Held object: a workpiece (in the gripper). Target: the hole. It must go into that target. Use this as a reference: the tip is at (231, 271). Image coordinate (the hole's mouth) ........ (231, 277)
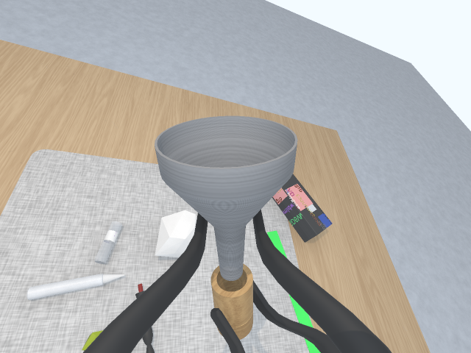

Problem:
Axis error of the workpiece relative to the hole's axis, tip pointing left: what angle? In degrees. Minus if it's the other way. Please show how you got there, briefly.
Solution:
Tip at (231, 271)
50 mm back along its center line: (228, 185)
If it were straight, that would be at (225, 183)
The difference has a component of 2.4 px right
At about 2.57 px/mm, that's 2.4 / 2.57 = 0.9 mm
Its rear end leans asin(0.9 / 50) = 1° that way, so its tip points left
Answer: 1
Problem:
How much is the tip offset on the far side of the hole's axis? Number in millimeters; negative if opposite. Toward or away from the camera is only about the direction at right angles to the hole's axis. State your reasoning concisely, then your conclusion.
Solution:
Tip at (231, 271), hole at (231, 277)
Gap along the axis ≈ 2.0 mm
Pushed straight in, it lands at (231, 273)
Its miss has a component of 4.1 px away from the camera
Scale that way ≈ 1.71 px/mm
Offset = 4.1 / 1.71 = 2.4 mm
Answer: 2.4
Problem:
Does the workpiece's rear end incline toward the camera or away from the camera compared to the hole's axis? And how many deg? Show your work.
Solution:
If it were straight, the workpiece would be seen about 40° from end-on
It's seen about 38° from end-on
Its rear end leans 40 - 38 = 2° toward the camera, so its tip points away from the camera
Answer: Toward, 2 degrees
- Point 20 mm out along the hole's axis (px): (229, 247)
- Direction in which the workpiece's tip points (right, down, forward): [0.02, 0.86, 0.51]
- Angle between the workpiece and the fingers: 89 degrees
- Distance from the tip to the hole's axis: 2.4 mm
